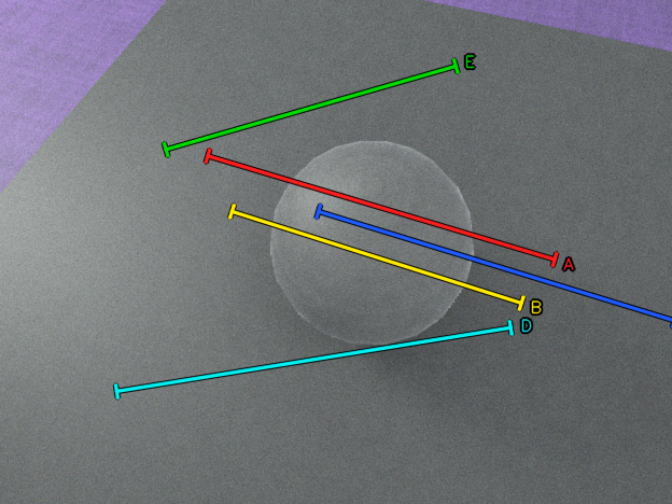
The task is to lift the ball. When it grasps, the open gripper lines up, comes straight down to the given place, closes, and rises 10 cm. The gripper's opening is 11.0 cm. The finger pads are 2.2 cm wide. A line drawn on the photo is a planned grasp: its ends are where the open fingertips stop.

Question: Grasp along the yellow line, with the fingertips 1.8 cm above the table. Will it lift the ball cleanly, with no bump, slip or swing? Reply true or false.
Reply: true
